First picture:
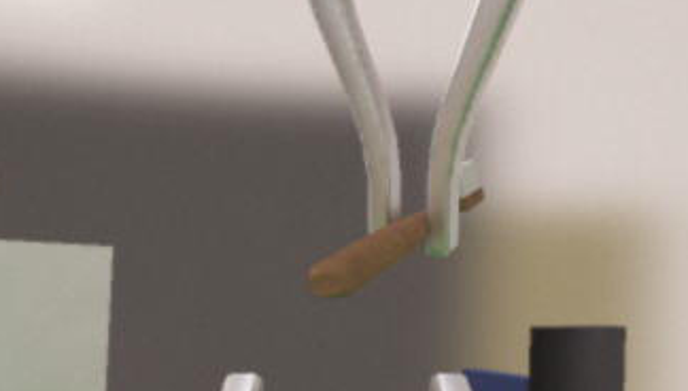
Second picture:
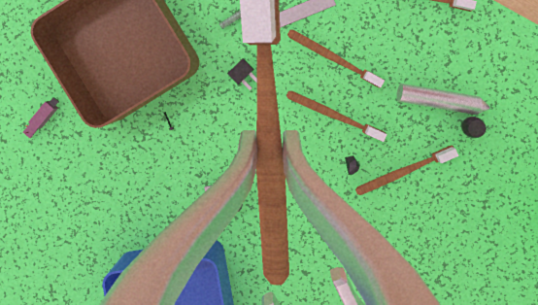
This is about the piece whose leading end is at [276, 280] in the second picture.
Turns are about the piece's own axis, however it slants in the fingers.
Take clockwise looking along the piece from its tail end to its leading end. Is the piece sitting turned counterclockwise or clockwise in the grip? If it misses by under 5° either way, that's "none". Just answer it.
Clockwise

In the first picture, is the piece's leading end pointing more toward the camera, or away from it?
Toward
